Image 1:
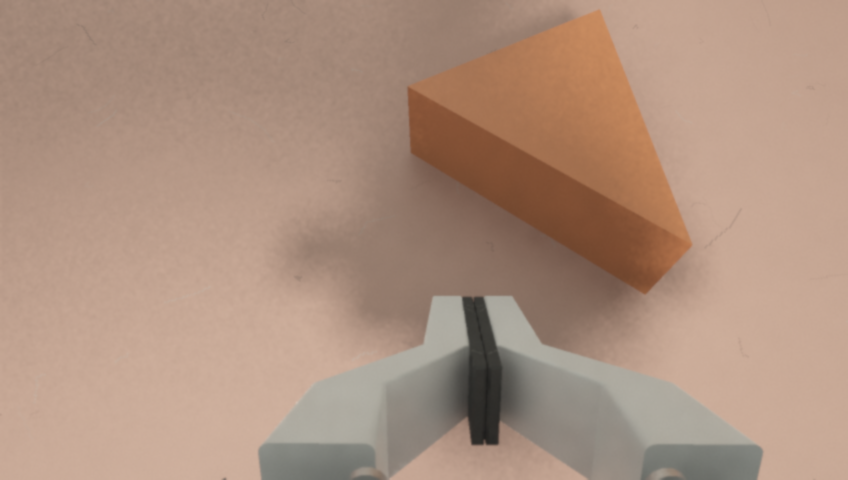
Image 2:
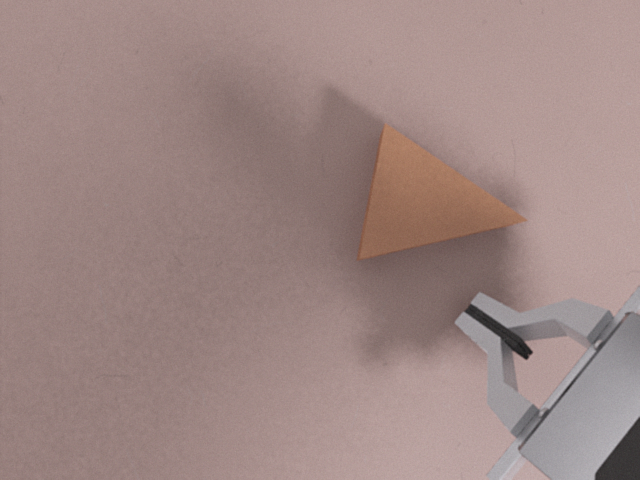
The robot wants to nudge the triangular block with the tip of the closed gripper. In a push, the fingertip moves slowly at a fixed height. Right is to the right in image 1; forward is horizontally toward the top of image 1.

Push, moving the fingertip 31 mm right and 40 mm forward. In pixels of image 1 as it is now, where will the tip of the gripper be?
(580, 185)

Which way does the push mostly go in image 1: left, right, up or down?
up

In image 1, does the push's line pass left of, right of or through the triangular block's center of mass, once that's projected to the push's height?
Right of it

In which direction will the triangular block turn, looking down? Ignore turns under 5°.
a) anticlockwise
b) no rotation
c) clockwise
a

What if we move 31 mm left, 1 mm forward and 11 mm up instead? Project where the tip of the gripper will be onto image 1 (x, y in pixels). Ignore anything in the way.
(330, 307)

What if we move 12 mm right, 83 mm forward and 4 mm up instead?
(499, 61)

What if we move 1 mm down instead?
(471, 330)

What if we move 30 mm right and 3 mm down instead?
(597, 332)

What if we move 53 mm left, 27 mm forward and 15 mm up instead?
(240, 192)

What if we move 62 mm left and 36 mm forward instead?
(231, 199)

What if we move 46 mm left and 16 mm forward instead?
(282, 267)
